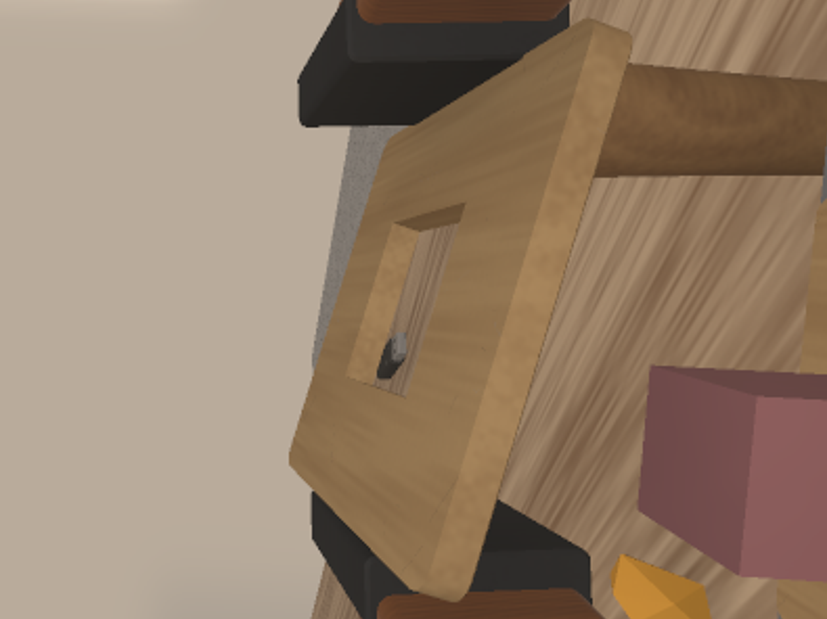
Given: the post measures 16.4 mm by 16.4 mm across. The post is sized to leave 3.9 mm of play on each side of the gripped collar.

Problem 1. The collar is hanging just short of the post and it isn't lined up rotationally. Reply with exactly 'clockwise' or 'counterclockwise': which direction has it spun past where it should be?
counterclockwise

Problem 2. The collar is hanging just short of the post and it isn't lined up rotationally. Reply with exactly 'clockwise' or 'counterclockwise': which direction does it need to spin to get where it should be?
clockwise

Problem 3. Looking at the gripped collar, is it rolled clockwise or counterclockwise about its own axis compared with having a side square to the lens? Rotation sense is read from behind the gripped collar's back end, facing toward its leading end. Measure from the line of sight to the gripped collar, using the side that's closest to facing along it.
Counterclockwise

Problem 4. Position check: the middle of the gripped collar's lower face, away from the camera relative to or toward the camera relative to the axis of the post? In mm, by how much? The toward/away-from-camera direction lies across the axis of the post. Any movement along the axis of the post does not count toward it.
Away, 23.3 mm

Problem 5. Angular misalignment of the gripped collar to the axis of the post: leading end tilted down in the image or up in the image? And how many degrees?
Down, 14.4°

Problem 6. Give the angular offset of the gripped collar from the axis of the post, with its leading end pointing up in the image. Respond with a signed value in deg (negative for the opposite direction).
-14.4

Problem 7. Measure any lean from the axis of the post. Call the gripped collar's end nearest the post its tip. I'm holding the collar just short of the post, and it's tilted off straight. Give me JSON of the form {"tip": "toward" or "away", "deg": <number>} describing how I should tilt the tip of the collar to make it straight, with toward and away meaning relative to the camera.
{"tip": "toward", "deg": 8.1}

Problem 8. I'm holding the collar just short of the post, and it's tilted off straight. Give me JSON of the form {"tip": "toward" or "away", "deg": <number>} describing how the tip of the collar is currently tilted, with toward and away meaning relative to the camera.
{"tip": "away", "deg": 8.1}
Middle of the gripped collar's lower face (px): [428, 309]
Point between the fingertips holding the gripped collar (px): [386, 304]
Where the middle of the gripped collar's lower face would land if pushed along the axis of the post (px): [578, 316]
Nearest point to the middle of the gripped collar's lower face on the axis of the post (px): [490, 448]
